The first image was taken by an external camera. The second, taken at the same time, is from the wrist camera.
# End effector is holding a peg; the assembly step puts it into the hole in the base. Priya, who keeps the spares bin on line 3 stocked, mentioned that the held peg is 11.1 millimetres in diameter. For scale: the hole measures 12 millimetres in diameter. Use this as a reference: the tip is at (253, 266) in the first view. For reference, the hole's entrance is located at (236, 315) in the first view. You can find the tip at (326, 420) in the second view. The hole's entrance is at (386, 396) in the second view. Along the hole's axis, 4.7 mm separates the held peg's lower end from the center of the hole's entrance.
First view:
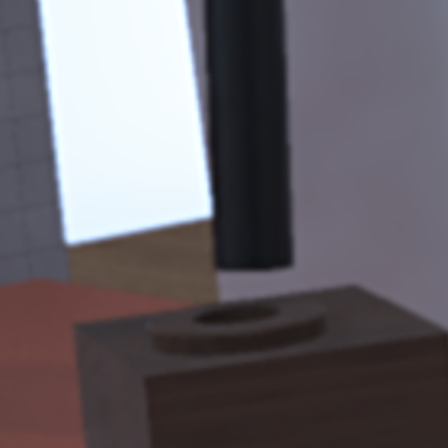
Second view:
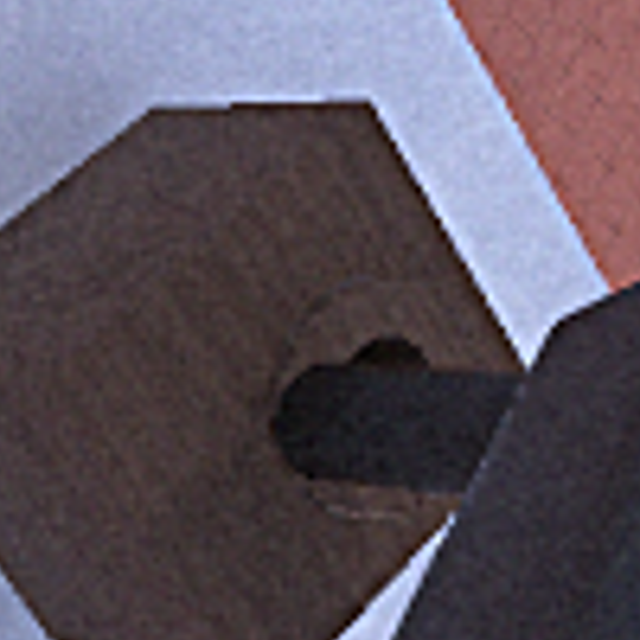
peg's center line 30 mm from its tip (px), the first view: (245, 45)
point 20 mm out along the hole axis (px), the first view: (222, 166)
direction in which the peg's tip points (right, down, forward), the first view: [0.03, 0.99, 0.16]
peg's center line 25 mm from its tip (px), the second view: (479, 433)
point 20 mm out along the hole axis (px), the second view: (512, 413)
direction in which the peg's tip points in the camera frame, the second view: [-0.66, 0.13, 0.74]
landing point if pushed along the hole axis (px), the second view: (299, 416)
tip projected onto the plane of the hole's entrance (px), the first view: (257, 300)
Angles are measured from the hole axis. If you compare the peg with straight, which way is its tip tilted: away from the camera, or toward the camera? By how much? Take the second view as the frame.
Away from the camera, 3 degrees
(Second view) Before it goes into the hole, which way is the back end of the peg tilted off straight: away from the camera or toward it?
The back end is tilted 3° toward the camera.
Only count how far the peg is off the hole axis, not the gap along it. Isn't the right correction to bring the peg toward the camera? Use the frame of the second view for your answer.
No
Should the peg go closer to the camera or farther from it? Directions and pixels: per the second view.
Farther
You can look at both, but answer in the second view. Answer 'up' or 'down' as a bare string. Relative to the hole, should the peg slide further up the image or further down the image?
up
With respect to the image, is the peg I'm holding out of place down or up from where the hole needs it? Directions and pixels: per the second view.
down
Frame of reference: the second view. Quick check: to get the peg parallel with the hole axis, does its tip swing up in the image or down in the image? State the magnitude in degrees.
up, 2°
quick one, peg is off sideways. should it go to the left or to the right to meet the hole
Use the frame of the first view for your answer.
to the left
